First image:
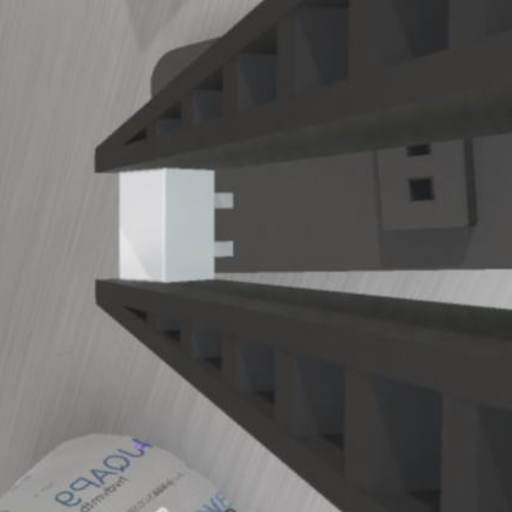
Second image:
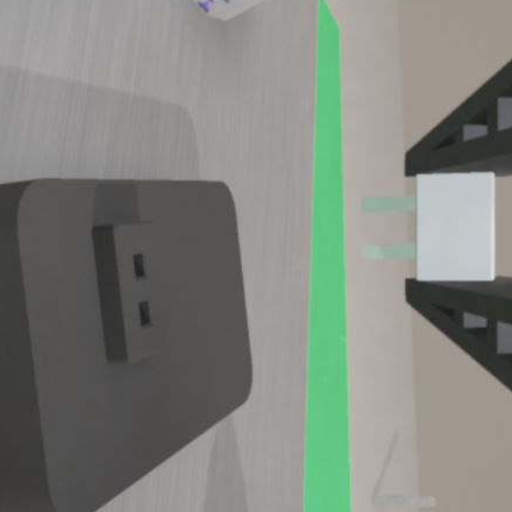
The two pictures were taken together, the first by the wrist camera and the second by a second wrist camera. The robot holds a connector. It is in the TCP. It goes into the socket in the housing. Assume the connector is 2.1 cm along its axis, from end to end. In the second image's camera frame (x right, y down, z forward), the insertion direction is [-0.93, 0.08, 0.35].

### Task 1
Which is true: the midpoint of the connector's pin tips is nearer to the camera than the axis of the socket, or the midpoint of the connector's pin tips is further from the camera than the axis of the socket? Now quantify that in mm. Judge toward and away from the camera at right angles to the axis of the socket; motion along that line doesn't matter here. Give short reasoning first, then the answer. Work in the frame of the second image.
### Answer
The second image: tip at (362, 228), socket at (143, 289)
The first image: tip at (226, 224), socket at (418, 167)
Let g be the gap along the axis, d the offset away from the second image's camera, and s the offset downward in the second image
s ≈ -7.0 mm
In the second image it looks 37.6 mm out along the axis: 0.89 g + 0.46 d + 0.01 s = 37.6
In the first image it looks 28.4 mm out along the axis: 0.37 g + 0.93 d - 0.06 s = 28.4
Solving: g = 33.7 mm, d = 16.7 mm
Answer: further, 16.7 mm
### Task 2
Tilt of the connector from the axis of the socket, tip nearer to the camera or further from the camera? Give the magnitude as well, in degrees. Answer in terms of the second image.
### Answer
nearer, 4°
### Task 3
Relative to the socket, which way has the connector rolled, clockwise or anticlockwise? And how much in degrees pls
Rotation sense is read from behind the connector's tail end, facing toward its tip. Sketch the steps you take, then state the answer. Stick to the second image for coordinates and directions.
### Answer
Across its tip, its midline runs from (362, 197) to (362, 258)
Matched to the socket, that would run from (362, 197) to (363, 258)
So it's rolled about 2° clockwise
Answer: clockwise, 2°
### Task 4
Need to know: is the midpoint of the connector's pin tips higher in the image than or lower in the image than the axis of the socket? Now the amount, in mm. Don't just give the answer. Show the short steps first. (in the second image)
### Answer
Tip at (362, 228), socket at (143, 289)
Gap along the axis ≈ 34.0 mm
Pushed straight in, it lands at (181, 245)
Its miss has a component of 39.9 px toward the top of the picture
Scale that way ≈ 5.71 px/mm
Offset = 39.9 / 5.71 = 7.0 mm
Answer: higher, 7.0 mm
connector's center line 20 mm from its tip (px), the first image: (146, 225)
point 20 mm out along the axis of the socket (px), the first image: (365, 173)
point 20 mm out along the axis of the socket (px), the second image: (256, 280)
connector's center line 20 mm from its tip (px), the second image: (485, 226)
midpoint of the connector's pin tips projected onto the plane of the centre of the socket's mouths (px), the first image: (327, 209)
